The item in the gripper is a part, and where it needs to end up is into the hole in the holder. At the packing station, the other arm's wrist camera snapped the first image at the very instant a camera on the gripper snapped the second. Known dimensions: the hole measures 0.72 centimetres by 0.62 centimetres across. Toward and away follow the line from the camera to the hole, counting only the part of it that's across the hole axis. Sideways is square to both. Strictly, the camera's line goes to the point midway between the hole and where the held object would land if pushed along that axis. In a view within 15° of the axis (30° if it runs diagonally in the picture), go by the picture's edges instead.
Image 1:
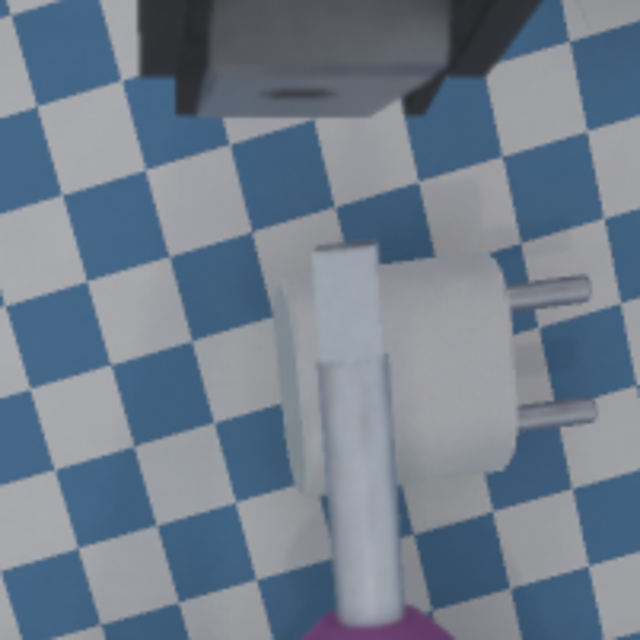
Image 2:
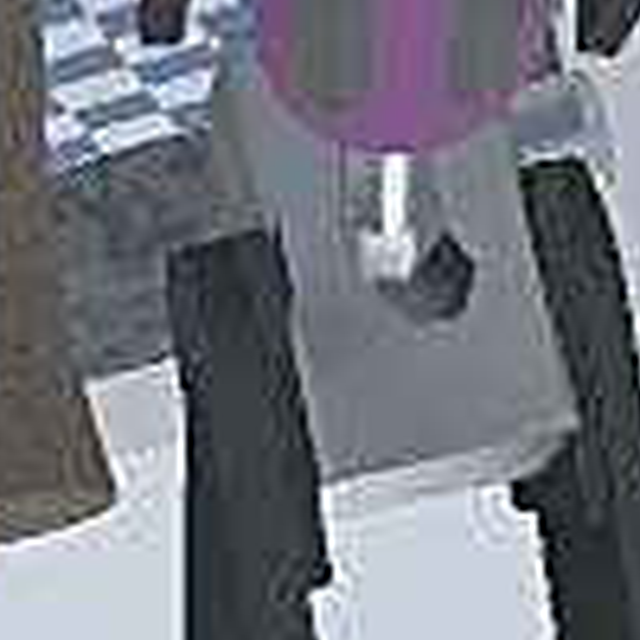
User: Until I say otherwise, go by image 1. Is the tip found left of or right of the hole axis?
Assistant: Right
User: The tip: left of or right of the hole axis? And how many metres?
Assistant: 0.0044 m right
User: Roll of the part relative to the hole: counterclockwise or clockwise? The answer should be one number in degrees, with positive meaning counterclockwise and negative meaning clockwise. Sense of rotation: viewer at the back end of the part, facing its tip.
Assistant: -18
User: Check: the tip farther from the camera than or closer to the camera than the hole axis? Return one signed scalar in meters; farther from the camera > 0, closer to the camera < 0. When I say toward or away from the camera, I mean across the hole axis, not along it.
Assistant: 0.0007
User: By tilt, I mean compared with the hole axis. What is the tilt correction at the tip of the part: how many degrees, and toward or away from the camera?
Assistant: 4° away from the camera
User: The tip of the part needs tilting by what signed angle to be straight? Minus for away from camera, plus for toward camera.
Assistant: -4°
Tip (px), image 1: (344, 243)
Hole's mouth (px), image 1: (298, 94)
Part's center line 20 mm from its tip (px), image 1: (360, 468)
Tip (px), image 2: (389, 237)
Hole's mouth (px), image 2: (427, 277)
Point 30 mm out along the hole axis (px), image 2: (507, 130)
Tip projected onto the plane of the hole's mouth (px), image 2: (364, 290)
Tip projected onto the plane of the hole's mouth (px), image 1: (350, 94)
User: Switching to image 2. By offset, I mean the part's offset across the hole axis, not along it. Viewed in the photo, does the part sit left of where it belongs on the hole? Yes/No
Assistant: Yes
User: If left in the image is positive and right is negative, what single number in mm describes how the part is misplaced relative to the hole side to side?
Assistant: +3.5 mm
